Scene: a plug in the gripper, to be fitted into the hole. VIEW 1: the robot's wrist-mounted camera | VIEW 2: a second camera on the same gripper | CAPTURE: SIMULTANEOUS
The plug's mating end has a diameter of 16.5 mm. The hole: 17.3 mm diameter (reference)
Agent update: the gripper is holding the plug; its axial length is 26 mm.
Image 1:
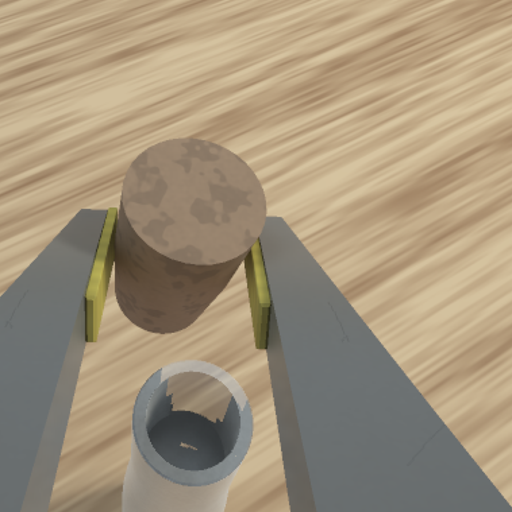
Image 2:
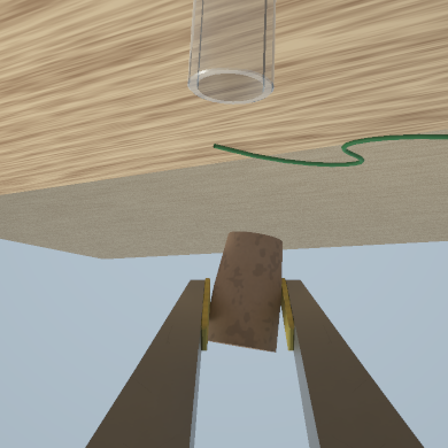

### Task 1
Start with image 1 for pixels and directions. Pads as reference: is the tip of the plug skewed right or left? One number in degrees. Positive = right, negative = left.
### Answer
-9

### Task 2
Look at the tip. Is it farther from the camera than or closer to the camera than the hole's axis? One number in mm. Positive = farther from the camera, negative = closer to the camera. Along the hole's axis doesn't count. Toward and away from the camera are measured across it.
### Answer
6

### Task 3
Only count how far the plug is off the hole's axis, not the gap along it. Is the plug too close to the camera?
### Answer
No.

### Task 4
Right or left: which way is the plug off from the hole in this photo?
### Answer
It's off to the left.

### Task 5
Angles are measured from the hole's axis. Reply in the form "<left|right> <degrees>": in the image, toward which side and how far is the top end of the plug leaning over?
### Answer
right 7

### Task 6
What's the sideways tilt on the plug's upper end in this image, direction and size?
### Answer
Right, 7°
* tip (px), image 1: [160, 288]
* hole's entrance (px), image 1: [193, 419]
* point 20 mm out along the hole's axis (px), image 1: [202, 381]
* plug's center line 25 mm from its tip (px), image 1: [193, 201]
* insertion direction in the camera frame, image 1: [-0.06, 0.63, 0.78]
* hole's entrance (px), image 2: [230, 88]
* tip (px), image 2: [255, 238]
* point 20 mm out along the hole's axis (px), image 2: [227, 162]
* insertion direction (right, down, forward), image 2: [0.04, -0.95, 0.30]
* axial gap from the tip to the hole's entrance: 37 mm
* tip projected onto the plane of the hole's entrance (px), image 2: [259, 100]
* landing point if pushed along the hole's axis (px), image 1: [152, 375]

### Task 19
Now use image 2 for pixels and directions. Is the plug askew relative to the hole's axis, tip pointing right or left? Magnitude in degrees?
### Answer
right, 7°
